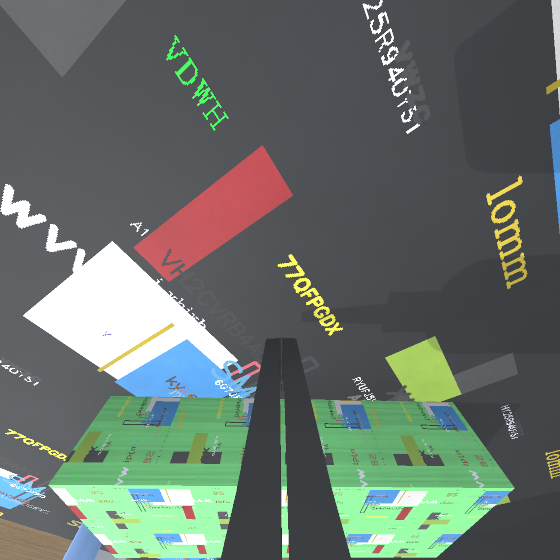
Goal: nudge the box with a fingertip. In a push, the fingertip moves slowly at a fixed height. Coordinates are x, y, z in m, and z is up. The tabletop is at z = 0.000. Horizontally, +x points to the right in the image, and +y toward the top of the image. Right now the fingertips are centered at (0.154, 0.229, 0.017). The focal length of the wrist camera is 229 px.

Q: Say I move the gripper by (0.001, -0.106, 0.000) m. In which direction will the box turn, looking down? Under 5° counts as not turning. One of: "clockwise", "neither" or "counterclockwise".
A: neither
